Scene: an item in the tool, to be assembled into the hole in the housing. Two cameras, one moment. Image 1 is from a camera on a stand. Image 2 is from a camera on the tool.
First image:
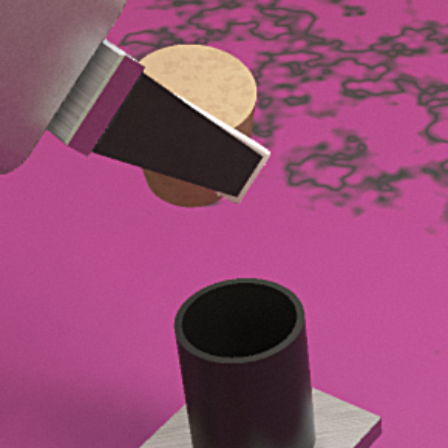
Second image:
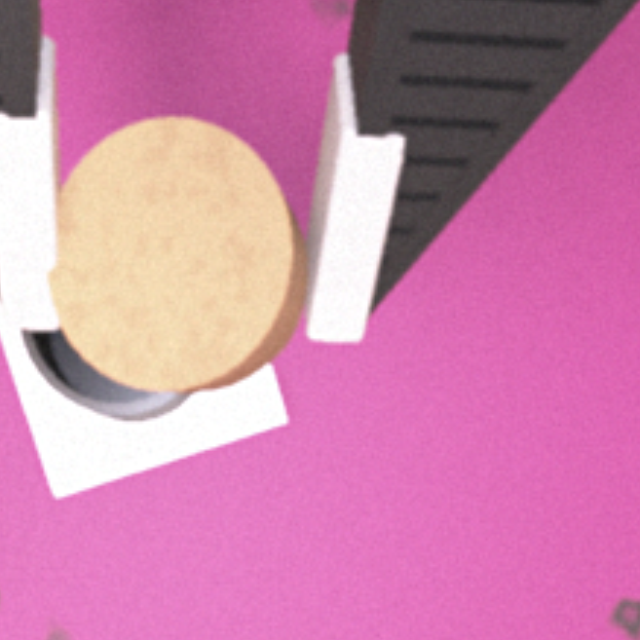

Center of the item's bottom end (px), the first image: [190, 173]
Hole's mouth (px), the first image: [239, 319]
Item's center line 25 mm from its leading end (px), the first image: [191, 95]
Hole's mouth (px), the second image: [115, 312]
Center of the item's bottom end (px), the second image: [227, 296]
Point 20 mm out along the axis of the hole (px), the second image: [104, 294]
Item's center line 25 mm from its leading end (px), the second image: [169, 260]
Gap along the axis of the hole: 31.2 mm
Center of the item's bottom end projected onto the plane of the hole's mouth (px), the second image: [225, 324]
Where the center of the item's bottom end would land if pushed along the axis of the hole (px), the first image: [204, 282]
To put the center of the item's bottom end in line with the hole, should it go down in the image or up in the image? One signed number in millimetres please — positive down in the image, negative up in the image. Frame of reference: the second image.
-1.6
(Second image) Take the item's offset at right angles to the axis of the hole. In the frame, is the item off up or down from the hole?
down
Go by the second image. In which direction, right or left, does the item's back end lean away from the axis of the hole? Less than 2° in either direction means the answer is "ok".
Left
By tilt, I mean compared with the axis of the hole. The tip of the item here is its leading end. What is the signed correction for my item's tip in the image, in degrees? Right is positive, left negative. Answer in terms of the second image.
-15°
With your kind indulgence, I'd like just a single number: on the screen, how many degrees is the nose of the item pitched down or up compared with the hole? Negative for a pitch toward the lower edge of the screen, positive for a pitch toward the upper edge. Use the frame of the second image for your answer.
-2°
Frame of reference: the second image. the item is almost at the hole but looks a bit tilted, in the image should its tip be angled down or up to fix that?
its tip should be angled up.
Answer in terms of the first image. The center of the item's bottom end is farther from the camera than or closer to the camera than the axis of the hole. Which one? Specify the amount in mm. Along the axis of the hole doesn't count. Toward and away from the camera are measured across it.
Farther, 14.9 mm
